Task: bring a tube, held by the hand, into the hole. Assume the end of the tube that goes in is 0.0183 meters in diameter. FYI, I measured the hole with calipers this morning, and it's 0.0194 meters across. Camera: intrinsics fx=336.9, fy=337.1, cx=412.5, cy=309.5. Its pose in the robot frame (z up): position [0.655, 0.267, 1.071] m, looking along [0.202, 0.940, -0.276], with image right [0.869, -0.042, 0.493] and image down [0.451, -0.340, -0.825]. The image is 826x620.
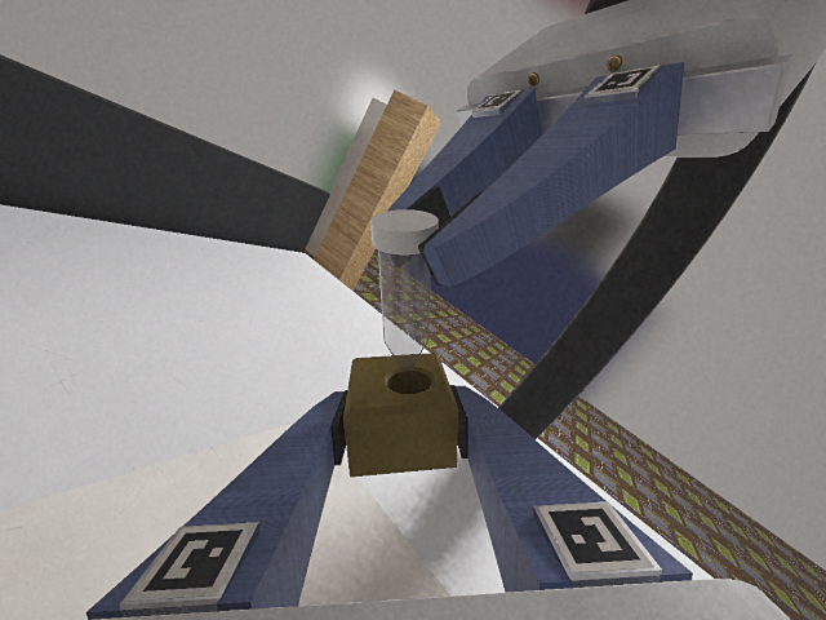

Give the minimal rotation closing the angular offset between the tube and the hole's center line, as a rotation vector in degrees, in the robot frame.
[-11, -1, -7]
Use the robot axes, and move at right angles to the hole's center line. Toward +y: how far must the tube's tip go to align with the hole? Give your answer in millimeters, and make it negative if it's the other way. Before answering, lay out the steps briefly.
Move to the right ≈ 1.1 mm, along [0.86, -0.01, 0.51]
Move away from the viewer ≈ -1.4 mm, along [0.01, 1.00, 0.01]
y: 1.1 × -0.01 + -1.4 × 1.0 = -1.4 mm
Final answer: -1.4
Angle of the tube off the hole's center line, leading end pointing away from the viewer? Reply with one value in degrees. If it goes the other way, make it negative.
13
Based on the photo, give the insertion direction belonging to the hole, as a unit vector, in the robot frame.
[0.51, 0.00, -0.86]
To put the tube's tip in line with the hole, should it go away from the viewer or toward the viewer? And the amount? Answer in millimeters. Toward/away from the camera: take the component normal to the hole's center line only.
1.4 mm toward
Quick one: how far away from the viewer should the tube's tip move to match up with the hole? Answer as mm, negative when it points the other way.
-1.4
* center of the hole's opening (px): x=409, y=379
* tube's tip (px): x=406, y=368
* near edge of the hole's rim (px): x=409, y=392
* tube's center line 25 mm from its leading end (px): x=405, y=320
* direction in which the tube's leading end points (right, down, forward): [0.00, 0.84, 0.55]
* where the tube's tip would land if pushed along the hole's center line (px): x=406, y=377
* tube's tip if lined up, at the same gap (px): x=409, y=369
